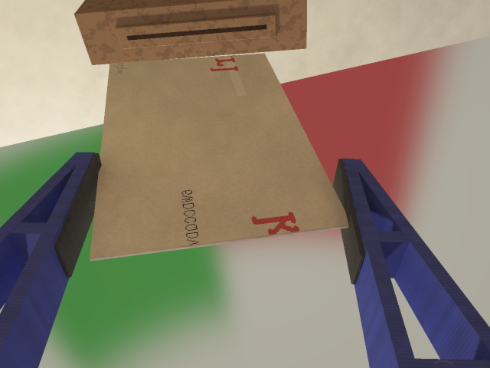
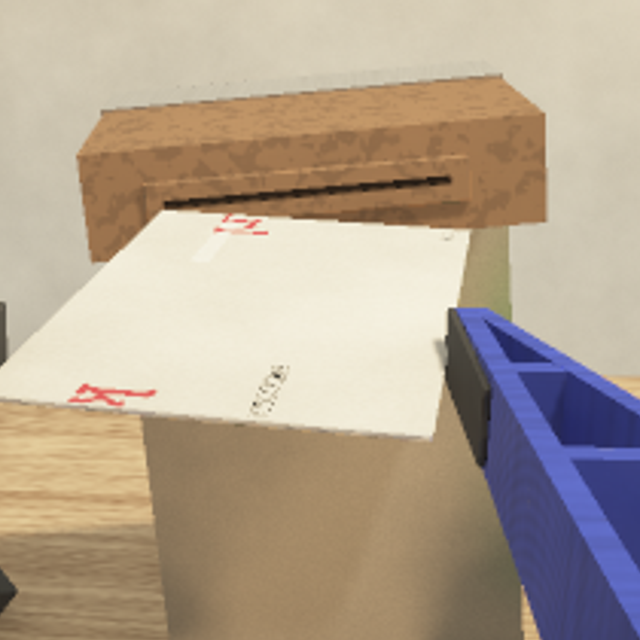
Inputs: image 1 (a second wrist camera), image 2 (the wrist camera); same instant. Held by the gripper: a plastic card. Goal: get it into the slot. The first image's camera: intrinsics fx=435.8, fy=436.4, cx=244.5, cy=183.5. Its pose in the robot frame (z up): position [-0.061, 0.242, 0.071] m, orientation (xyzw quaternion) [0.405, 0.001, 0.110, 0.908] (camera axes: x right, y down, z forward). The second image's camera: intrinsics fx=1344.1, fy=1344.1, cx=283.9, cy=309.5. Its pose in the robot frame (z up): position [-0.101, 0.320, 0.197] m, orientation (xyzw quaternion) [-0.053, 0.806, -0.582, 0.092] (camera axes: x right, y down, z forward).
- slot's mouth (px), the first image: [196, 32]
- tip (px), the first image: [189, 59]
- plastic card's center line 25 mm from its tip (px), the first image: [196, 94]
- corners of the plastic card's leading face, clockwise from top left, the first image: [113, 62], [260, 53], [260, 55], [114, 65]
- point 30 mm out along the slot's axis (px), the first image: [187, 69]
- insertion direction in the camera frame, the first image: [0.01, -0.67, 0.74]
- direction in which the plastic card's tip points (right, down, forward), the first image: [-0.18, -0.65, 0.74]
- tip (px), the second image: [314, 222]
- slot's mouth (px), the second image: [307, 192]
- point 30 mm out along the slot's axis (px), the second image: [314, 232]
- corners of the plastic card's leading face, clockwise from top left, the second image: [171, 210], [462, 229], [461, 234], [171, 215]
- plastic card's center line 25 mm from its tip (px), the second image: [289, 263]
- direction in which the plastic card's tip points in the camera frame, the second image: [0.18, -0.32, 0.93]
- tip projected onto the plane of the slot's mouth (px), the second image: [309, 193]
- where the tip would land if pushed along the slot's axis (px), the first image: [195, 32]

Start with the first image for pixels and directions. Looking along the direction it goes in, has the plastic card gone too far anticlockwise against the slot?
No

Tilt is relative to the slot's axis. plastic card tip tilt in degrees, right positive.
-11

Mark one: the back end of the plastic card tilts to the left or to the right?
right

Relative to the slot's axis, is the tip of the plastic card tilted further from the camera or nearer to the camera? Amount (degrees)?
5 degrees further

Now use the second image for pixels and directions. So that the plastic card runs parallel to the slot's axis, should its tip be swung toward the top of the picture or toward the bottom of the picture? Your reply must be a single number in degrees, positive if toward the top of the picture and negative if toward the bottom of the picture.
-1

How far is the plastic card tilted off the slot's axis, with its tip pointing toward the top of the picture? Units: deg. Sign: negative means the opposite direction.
1

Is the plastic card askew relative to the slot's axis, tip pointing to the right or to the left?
right

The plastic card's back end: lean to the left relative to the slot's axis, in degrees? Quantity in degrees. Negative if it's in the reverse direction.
11
